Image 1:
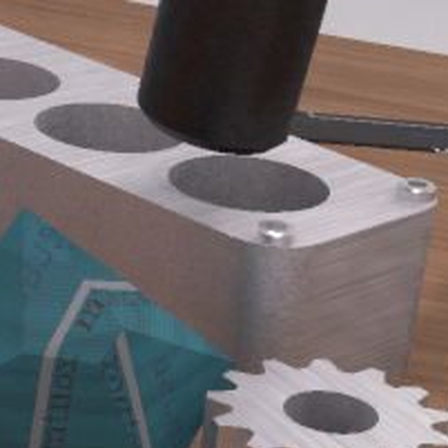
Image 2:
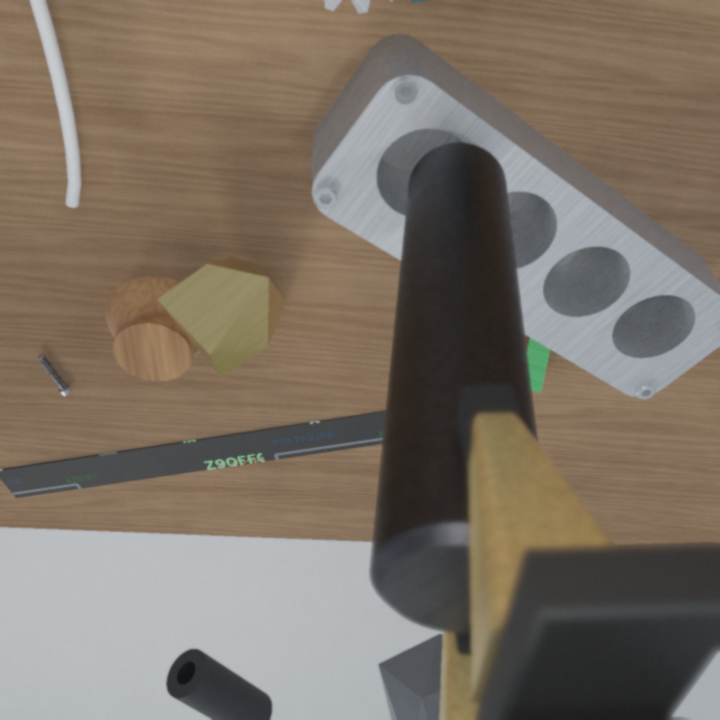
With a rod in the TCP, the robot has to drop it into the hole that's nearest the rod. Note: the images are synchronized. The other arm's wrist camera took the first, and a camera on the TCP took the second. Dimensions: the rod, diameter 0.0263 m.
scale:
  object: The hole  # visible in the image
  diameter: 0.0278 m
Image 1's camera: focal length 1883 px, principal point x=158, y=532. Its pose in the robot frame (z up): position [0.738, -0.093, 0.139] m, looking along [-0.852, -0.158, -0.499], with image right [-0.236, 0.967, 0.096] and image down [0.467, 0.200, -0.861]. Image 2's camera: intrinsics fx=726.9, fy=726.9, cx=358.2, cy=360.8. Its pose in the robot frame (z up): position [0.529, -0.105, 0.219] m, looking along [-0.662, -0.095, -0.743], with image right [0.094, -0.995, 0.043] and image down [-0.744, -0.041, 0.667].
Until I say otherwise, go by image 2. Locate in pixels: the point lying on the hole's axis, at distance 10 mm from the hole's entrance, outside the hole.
x=429, y=192
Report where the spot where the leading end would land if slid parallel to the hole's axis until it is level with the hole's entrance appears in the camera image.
x=452, y=169
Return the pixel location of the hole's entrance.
x=425, y=175
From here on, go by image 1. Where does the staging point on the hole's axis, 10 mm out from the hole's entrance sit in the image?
x=256, y=126
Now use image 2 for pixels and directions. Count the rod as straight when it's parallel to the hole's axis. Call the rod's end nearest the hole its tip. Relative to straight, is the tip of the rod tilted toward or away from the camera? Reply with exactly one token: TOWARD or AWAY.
AWAY
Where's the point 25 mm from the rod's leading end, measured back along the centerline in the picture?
x=457, y=232
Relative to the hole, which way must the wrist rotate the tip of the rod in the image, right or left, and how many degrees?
Left, 7 degrees
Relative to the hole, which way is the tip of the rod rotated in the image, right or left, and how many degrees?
Right, 7 degrees
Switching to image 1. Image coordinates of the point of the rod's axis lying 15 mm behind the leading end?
x=232, y=41
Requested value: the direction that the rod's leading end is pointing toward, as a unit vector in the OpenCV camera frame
[-0.23, 0.82, 0.53]
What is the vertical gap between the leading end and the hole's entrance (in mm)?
9
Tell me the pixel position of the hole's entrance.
x=248, y=182
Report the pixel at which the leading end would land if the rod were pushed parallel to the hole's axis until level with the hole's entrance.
x=204, y=180
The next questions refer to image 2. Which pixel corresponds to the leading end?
x=456, y=185
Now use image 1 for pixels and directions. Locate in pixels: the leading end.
x=210, y=126
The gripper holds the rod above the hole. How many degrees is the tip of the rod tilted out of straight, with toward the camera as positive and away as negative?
-2°
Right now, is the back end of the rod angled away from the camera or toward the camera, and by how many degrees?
Toward the camera, 2 degrees
